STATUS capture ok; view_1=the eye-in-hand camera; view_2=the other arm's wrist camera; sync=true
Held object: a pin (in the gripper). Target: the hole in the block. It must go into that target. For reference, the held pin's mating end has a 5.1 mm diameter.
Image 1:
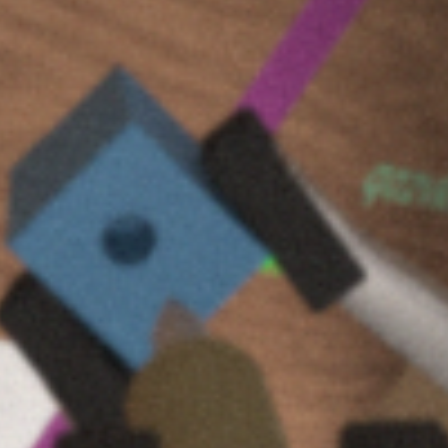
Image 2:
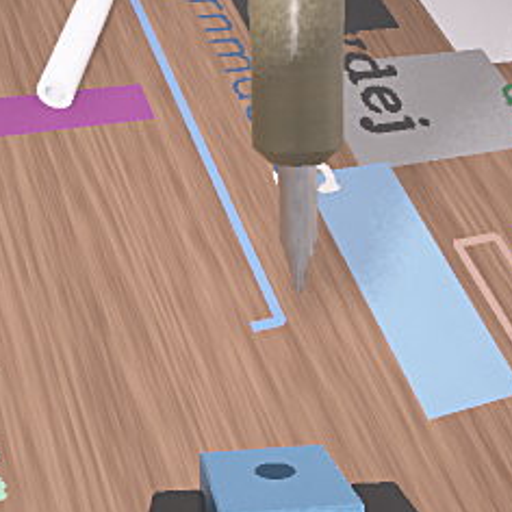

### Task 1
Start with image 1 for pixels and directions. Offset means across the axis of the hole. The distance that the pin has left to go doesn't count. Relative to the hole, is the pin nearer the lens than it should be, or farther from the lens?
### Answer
Nearer
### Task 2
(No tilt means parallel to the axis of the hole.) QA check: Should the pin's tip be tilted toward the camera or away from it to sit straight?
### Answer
The tip should be tilted 7° away from the camera.
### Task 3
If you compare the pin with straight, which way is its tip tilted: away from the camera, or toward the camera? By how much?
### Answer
Toward the camera, 7 degrees
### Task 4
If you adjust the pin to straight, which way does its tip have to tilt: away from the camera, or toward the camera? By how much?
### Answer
Away from the camera, 7 degrees
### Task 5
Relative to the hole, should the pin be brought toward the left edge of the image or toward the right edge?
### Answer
It should be brought toward the left edge.
